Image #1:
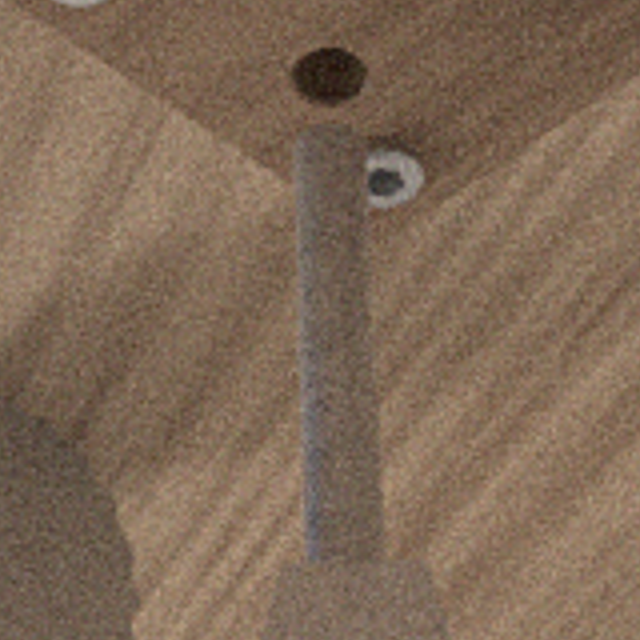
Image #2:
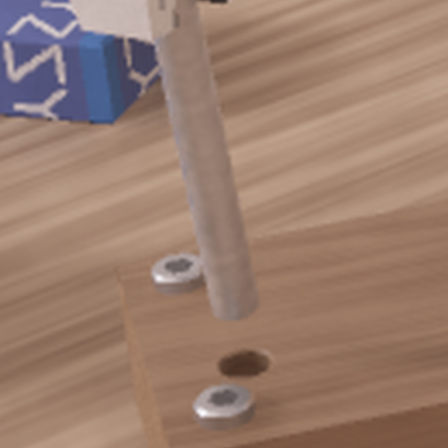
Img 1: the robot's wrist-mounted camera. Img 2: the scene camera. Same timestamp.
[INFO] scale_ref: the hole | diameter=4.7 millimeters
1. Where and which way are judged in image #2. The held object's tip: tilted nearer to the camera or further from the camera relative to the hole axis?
Further
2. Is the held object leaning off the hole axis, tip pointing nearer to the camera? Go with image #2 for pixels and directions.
No
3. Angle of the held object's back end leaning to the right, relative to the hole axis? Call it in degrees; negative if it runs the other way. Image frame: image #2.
-4
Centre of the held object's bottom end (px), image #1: (330, 142)
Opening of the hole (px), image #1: (330, 78)
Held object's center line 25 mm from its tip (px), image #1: (343, 512)
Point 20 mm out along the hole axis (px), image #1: (335, 326)
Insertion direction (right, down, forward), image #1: [-0.02, -0.81, 0.59]
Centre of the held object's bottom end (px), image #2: (236, 308)
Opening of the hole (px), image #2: (245, 362)
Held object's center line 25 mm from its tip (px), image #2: (186, 70)
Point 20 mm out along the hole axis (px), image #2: (218, 164)
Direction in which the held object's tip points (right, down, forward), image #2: [0.15, 0.88, 0.45]
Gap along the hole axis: 5.6 mm
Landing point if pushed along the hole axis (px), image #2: (244, 362)
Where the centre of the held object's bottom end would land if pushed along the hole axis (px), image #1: (329, 78)
